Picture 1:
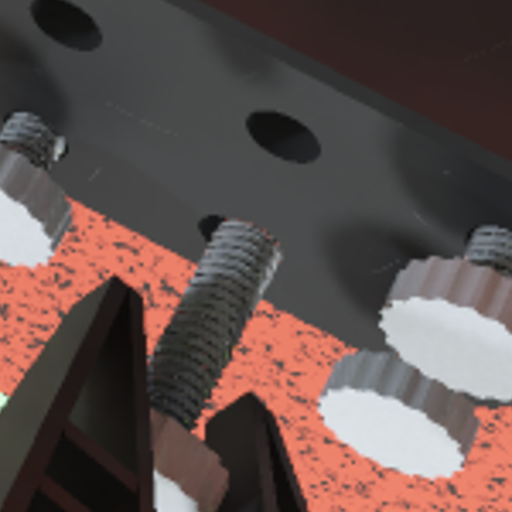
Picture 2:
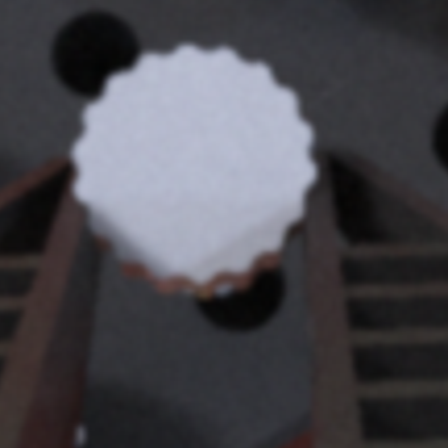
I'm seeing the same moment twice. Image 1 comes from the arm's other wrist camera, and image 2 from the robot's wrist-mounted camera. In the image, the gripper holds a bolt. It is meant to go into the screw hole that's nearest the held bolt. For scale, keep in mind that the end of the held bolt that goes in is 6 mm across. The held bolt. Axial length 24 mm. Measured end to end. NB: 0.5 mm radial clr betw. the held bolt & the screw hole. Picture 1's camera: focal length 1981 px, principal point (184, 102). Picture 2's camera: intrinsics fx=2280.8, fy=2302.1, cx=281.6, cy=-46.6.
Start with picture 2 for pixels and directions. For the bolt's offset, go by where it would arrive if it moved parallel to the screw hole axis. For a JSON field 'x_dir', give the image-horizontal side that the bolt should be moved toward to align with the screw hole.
right
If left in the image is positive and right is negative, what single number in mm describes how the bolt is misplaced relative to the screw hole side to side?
+2 mm
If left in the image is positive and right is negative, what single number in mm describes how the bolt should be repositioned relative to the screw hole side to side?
-2 mm
